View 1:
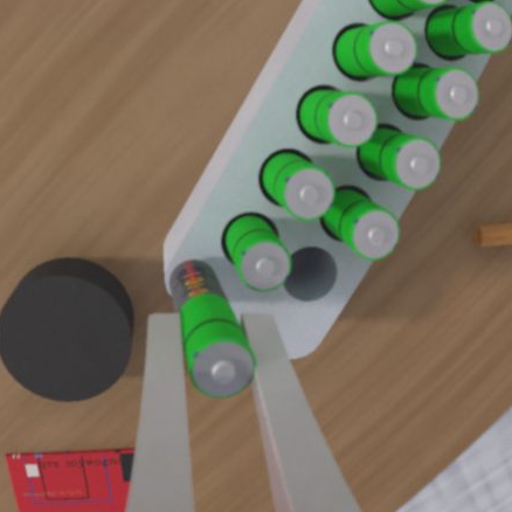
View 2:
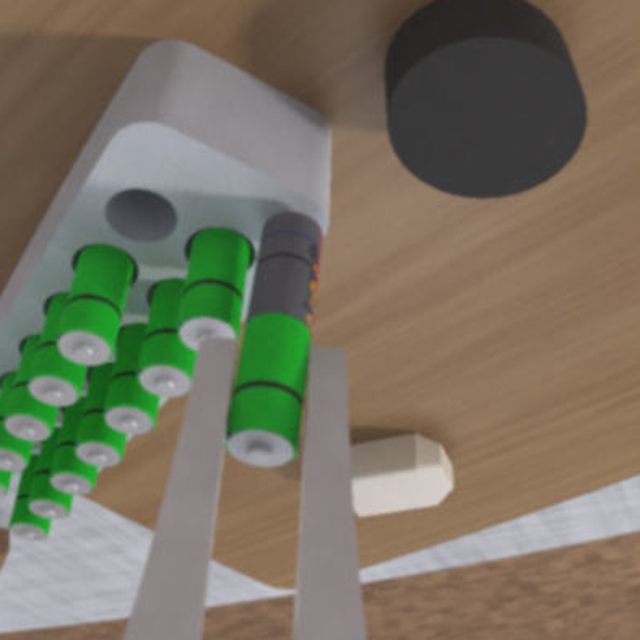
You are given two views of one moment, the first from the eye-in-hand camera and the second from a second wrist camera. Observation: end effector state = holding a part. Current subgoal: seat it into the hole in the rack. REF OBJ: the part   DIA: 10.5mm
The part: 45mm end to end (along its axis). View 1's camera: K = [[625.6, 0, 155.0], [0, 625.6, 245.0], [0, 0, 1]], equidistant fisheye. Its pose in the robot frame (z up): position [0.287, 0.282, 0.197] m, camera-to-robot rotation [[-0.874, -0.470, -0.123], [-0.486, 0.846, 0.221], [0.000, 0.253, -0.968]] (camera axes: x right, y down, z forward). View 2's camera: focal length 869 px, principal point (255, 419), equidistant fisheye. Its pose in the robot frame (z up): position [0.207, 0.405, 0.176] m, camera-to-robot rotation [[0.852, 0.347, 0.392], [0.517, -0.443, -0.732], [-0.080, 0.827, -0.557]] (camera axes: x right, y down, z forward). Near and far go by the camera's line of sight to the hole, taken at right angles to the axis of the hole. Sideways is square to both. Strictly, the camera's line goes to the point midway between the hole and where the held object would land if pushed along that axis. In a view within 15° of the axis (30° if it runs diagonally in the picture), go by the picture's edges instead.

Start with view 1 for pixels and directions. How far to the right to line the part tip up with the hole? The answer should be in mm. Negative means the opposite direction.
24
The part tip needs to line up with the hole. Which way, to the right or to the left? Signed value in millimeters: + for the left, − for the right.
-24
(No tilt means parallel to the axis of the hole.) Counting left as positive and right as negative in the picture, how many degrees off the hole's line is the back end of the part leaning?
-2.6°
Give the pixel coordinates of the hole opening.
(309, 274)
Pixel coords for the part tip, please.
(192, 282)
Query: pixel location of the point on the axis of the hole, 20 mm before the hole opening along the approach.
(333, 304)
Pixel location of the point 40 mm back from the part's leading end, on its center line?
(219, 358)
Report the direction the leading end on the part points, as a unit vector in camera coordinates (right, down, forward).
[-0.05, -0.25, 0.97]
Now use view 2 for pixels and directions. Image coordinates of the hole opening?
(141, 216)
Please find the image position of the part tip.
(292, 232)
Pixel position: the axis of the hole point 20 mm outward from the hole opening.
(120, 300)
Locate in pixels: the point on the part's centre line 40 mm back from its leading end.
(263, 425)
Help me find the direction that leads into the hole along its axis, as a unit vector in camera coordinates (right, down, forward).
[0.08, -0.83, 0.56]
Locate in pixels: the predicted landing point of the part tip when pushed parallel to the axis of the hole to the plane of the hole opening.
(293, 223)
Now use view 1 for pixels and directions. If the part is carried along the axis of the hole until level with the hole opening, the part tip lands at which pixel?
(192, 279)
